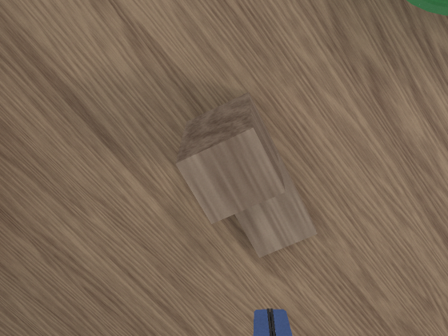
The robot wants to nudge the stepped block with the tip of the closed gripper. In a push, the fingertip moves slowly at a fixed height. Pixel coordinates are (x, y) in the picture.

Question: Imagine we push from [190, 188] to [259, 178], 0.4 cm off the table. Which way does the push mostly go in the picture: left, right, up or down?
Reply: right

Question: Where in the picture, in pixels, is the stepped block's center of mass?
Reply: [239, 165]

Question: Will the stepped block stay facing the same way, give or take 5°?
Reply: No
